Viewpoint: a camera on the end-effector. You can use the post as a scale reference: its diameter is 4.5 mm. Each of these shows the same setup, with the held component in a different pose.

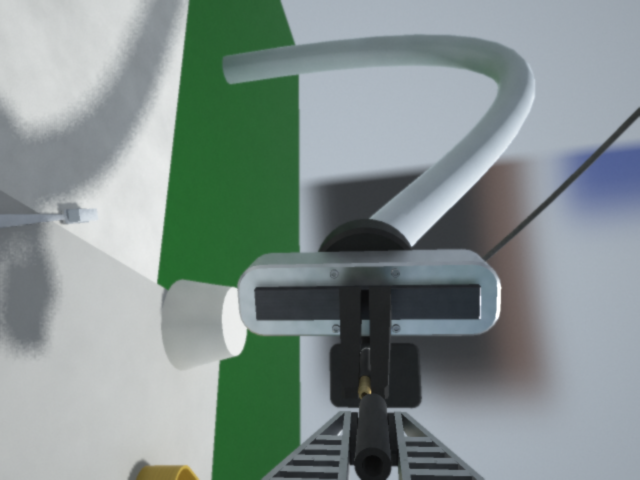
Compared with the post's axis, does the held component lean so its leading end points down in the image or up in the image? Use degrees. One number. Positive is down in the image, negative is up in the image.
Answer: -5.5

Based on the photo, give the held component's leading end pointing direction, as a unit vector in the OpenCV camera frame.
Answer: [0.11, 0.00, 0.99]

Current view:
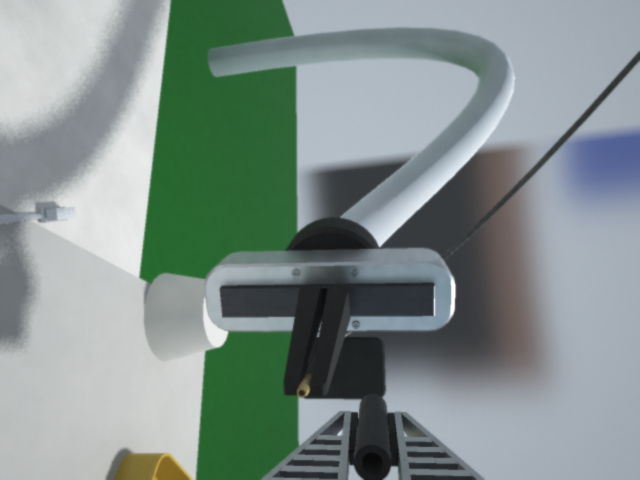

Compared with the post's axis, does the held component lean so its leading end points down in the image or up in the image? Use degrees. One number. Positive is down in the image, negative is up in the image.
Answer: -2.8

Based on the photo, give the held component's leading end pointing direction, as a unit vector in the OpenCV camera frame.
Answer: [0.12, 0.02, 0.99]

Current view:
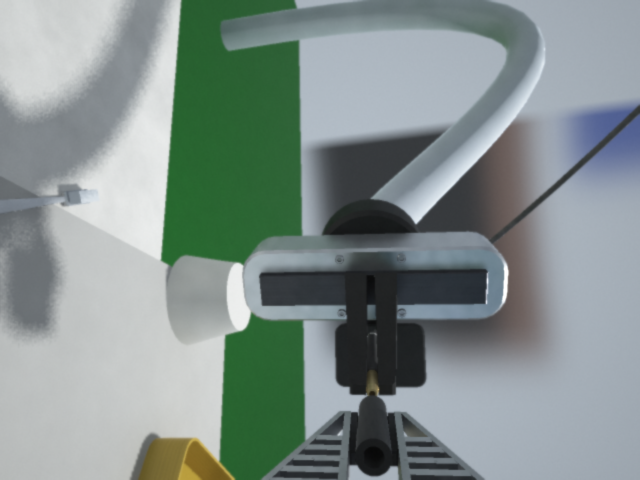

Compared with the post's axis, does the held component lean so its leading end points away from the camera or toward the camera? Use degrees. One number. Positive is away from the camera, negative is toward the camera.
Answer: 2.7

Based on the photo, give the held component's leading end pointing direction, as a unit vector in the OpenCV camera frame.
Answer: [0.10, 0.07, 0.99]

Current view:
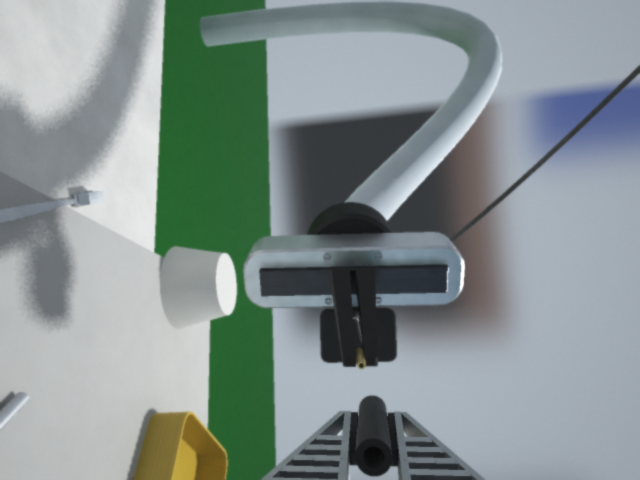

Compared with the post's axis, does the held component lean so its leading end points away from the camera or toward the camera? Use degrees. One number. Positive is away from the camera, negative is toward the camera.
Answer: 5.7

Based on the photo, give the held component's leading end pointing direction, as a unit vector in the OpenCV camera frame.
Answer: [0.10, 0.07, 0.99]

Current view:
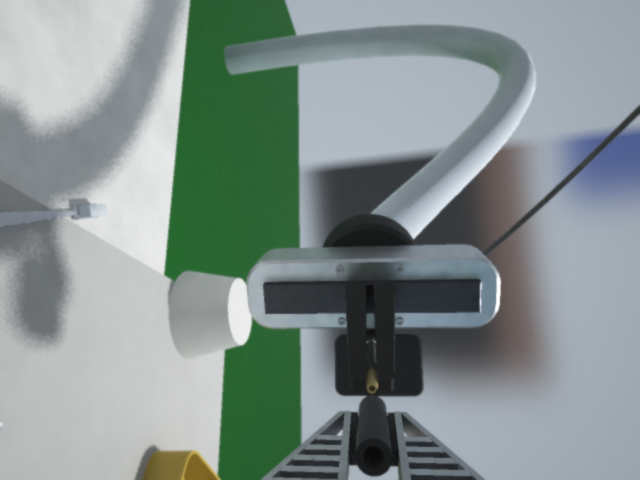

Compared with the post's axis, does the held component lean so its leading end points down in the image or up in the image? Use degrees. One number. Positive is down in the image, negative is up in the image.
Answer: 0.0

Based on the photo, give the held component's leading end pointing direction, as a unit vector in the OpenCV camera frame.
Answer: [0.10, 0.07, 0.99]
